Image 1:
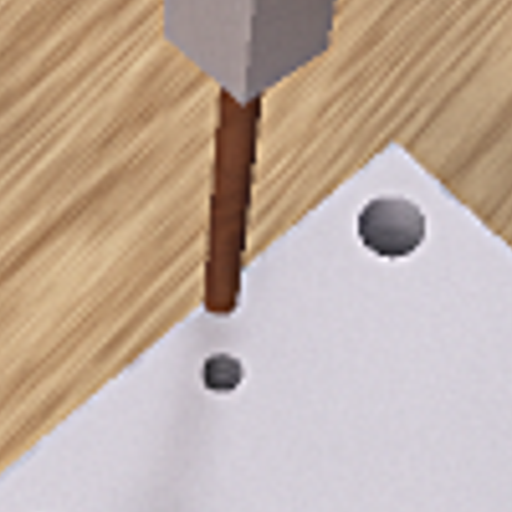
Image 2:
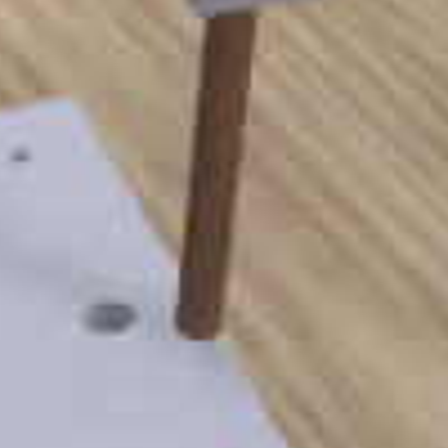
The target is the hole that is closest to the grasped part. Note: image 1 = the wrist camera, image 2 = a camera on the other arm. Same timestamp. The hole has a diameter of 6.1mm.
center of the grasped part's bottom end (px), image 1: (220, 300)
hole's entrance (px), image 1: (222, 373)
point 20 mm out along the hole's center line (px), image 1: (218, 318)
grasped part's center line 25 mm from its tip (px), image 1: (231, 190)
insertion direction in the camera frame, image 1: [0.00, 0.30, 0.96]
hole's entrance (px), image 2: (108, 317)
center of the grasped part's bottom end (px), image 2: (198, 324)
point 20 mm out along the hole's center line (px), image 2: (92, 168)
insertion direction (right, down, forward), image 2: [0.14, 0.86, 0.49]
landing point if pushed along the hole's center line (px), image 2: (199, 336)
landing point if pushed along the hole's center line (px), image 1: (221, 305)
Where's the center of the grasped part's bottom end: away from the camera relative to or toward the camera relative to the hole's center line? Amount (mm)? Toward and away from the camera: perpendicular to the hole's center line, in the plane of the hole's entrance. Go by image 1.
11 mm away
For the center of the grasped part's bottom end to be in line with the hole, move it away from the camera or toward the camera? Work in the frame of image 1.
toward
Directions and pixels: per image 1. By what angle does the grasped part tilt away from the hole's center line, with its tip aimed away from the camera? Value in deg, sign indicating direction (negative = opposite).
-11
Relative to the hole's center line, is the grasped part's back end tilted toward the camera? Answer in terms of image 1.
no
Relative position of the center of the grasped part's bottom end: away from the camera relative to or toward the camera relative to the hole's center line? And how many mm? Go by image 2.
5 mm toward
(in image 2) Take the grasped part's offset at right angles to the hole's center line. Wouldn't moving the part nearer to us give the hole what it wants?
No
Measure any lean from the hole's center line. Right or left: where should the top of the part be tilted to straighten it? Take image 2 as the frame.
left
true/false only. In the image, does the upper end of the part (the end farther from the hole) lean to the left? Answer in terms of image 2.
false
